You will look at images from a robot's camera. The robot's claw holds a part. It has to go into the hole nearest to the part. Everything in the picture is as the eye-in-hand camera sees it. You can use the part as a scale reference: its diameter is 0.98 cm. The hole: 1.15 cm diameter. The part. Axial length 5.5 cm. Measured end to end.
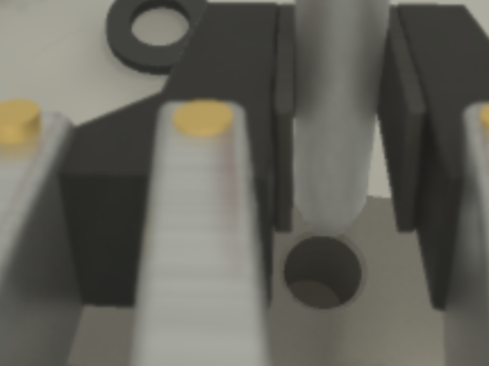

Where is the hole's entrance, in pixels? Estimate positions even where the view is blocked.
[323, 270]
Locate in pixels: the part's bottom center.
[328, 217]
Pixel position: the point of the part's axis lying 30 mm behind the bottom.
[338, 69]
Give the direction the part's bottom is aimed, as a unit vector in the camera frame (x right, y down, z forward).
[0.00, 0.68, 0.73]
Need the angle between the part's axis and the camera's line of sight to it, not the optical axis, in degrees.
33.0 deg
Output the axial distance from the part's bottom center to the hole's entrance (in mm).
7.0 mm
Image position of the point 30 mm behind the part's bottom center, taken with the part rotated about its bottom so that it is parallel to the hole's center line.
[364, 103]
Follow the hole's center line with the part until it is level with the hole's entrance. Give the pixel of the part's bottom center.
[322, 236]
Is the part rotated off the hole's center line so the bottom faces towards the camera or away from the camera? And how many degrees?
towards, 6.8 deg
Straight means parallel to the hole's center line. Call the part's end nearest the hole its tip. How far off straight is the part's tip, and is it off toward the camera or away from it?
6.8°, toward the camera
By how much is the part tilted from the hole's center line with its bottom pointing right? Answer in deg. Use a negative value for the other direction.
7.6
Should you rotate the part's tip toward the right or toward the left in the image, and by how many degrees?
Toward the left, 7.6°
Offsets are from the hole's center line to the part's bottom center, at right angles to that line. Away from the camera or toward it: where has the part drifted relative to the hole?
Away from it
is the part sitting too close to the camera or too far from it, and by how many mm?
too far from the camera, 5.1 mm
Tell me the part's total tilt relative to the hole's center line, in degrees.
10.2 deg
